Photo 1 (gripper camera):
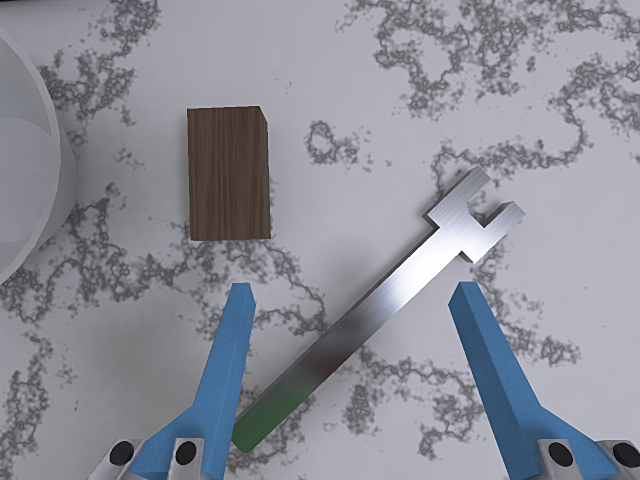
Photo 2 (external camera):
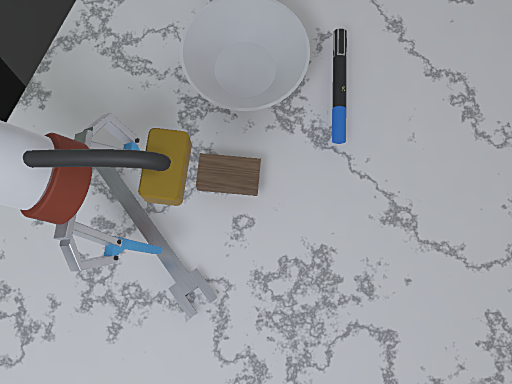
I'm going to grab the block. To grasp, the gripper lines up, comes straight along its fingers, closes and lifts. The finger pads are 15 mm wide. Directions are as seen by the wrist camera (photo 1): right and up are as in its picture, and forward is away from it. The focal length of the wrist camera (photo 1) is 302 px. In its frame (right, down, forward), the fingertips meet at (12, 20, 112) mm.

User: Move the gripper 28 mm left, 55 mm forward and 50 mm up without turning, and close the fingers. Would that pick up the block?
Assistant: No

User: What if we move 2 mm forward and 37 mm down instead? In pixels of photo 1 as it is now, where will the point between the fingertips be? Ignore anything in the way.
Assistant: (351, 390)

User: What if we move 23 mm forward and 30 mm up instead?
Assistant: (347, 218)

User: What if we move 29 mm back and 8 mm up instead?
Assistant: (364, 283)

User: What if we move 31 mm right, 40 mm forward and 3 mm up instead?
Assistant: (405, 274)

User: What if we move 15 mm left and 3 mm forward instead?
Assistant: (311, 293)

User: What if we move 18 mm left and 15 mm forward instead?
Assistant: (305, 288)

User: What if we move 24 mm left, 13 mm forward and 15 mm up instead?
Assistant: (290, 253)
